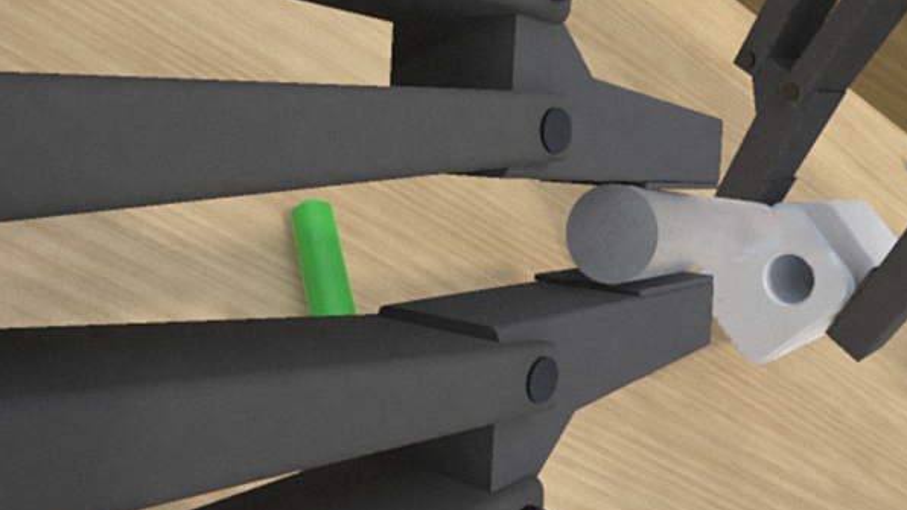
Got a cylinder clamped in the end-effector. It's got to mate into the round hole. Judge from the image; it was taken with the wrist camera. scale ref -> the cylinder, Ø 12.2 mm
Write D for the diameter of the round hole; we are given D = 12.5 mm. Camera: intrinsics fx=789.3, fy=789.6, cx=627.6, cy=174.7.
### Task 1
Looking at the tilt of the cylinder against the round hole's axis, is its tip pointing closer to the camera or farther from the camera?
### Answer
Farther
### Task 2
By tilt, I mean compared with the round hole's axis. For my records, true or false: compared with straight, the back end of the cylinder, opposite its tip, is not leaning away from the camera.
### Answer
True
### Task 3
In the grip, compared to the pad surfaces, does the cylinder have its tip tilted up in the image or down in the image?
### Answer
Down
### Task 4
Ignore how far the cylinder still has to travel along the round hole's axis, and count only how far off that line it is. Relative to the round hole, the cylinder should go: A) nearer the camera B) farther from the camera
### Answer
B
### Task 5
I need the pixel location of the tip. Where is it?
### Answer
(755, 230)
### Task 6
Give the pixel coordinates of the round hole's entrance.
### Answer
(788, 279)
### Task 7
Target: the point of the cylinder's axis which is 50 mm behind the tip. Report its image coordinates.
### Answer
(690, 231)
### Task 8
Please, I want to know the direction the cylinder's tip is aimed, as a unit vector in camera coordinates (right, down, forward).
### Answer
[0.36, 0.06, 0.93]
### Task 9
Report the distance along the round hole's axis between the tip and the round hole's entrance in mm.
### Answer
25.5 mm
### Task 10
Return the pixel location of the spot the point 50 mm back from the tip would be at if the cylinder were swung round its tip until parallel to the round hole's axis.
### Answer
(638, 242)
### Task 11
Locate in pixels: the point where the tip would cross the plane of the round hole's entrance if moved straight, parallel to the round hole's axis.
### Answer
(795, 226)
